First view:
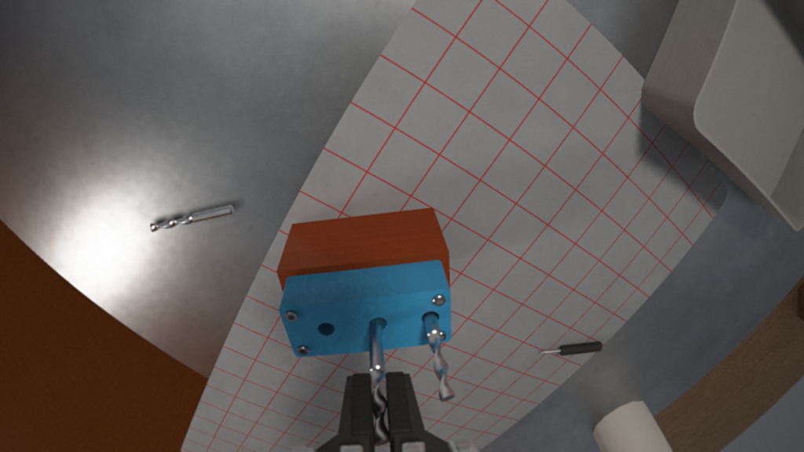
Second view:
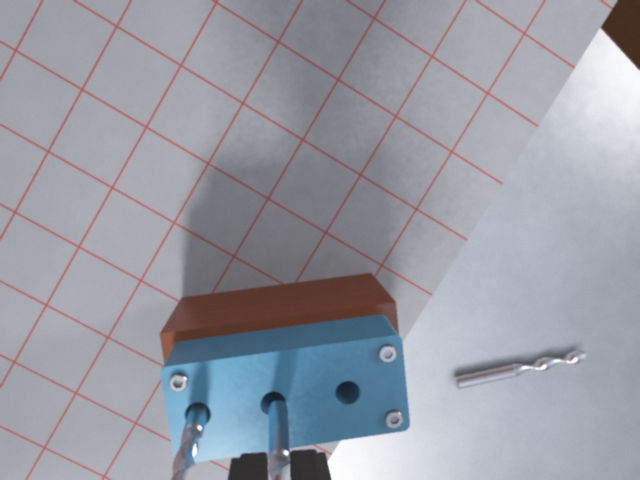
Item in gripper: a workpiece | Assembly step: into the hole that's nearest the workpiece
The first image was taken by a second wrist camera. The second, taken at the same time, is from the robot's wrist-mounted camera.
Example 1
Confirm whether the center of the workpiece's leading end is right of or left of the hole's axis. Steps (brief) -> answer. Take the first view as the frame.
Leading end at [375, 328], hole at [378, 324]
Gap along the axis ≈ 2.9 mm
Pushed straight in, it lands at [374, 324]
Its miss has a component of 3.2 px left
Scale that way ≈ 2.13 px/mm
Offset = 3.2 / 2.13 = 1.5 mm
So: Left
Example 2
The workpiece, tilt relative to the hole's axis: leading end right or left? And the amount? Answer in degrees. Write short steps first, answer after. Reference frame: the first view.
Leading end at [375, 328]
50 mm back along its center line: [380, 413]
If it were straight, that would be at [379, 417]
The difference has a component of 0.6 px right
At about 2.72 px/mm, that's 0.6 / 2.72 = 0.2 mm
Its rear end leans asin(0.2 / 50) = 0° that way
So: 0°
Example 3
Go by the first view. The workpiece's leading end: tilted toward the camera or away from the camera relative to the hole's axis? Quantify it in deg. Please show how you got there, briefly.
If it were straight, the workpiece would be seen about 43° from end-on
It's seen about 40° from end-on
Its rear end leans 43 - 40 = 3° toward the camera, so its leading end points away from the camera
So: Away, 3°
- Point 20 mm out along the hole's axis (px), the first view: [379, 355]
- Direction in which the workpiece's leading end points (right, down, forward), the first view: [-0.09, -0.42, 0.90]
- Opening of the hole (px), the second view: [273, 403]
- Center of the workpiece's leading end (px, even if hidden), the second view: [278, 408]
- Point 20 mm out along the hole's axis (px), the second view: [273, 434]
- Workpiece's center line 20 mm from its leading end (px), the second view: [279, 442]
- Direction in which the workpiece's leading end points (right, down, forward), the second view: [-0.08, -0.19, 0.98]
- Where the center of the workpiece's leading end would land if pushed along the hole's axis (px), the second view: [278, 404]
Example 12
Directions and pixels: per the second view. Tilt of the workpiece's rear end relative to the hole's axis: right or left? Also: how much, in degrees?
0°
